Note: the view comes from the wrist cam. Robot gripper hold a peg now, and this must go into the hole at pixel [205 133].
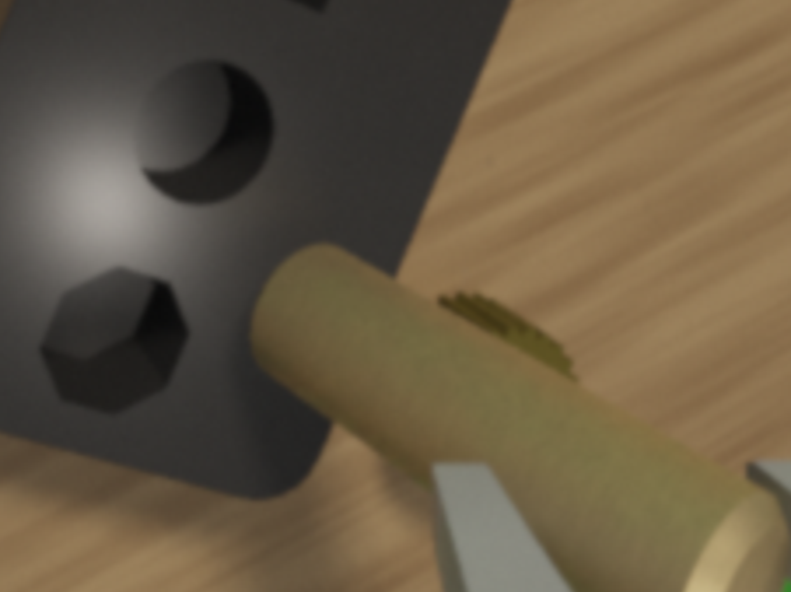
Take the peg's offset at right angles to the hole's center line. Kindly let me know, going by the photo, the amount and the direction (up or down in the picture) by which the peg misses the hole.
Down, 21.6 mm
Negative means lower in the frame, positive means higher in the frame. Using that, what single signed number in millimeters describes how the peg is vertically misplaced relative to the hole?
-21.6 mm
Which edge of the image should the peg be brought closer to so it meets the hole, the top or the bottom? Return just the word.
top
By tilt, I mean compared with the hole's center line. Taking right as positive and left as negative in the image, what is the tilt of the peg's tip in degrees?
-19°
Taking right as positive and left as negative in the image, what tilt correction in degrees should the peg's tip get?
19°
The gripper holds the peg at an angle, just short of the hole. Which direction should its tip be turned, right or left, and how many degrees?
Right, 19 degrees
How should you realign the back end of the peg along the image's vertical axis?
Tilt it up
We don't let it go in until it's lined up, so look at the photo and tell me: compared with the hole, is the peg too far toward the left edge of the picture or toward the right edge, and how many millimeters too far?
Toward the right edge, 10.4 mm
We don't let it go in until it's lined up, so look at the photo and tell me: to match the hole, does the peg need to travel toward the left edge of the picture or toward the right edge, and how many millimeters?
Toward the left edge, 10.4 mm
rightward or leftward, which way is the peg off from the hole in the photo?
rightward
